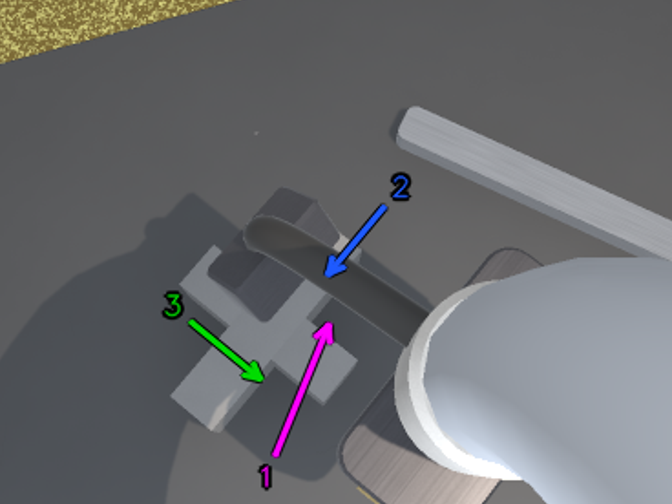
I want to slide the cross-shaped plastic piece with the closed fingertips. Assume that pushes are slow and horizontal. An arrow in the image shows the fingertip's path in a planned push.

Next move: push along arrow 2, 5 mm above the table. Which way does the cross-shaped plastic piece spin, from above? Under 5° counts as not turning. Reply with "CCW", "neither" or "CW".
neither
